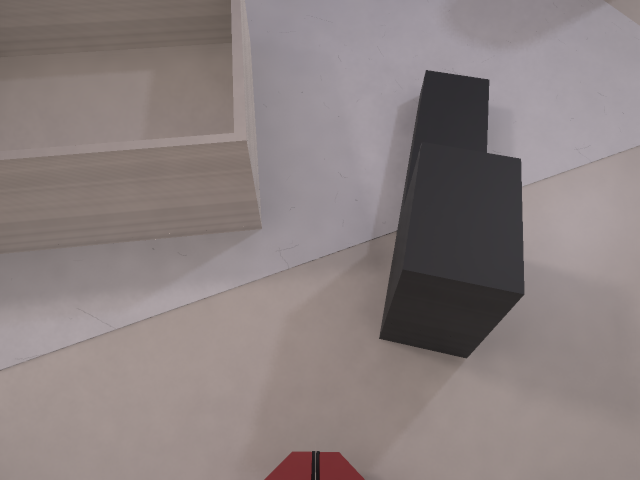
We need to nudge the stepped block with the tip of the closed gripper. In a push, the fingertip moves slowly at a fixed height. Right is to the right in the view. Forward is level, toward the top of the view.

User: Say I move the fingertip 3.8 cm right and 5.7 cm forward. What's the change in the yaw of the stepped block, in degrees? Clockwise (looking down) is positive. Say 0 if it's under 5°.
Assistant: 0

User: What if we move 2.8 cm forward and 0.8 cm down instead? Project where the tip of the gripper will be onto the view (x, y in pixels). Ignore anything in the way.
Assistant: (316, 376)
